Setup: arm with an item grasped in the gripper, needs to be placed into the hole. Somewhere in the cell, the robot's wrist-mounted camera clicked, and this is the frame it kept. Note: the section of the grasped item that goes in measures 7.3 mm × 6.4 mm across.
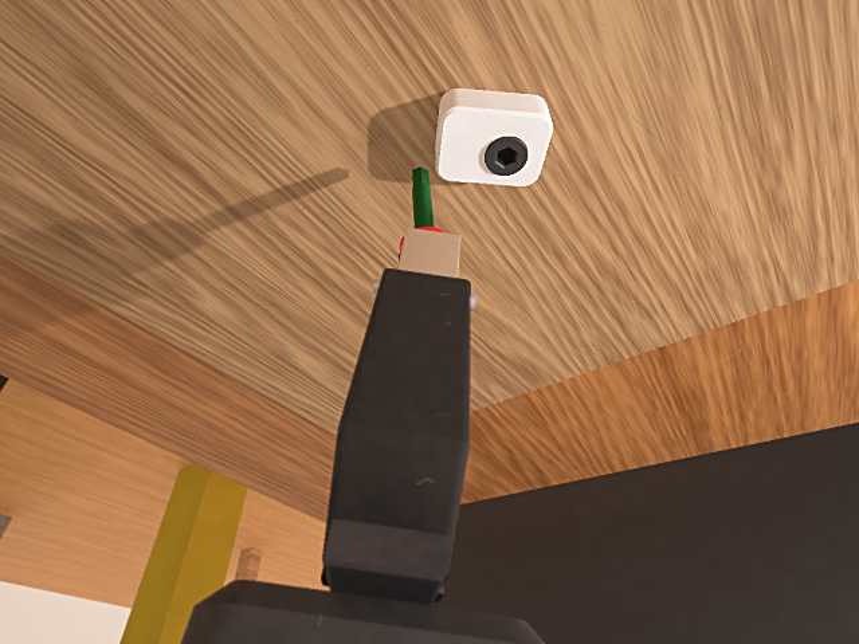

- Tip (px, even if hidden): [419, 173]
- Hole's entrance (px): [506, 157]
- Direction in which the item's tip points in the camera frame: [-0.06, -0.82, 0.57]
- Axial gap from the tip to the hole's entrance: 0.5 mm
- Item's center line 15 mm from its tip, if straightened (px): [419, 196]
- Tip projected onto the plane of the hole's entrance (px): [419, 172]
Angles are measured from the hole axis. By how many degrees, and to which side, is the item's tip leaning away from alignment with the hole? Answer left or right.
3.2 degrees, left
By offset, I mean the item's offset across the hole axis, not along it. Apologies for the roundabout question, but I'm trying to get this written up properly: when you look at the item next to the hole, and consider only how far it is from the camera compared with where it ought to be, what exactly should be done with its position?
Move it closer to the camera
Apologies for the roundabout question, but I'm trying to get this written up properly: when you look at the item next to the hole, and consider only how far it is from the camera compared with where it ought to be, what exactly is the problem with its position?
It's too far from the camera
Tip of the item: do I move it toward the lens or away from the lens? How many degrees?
Away from the lens, 6.8°
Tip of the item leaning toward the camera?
Yes
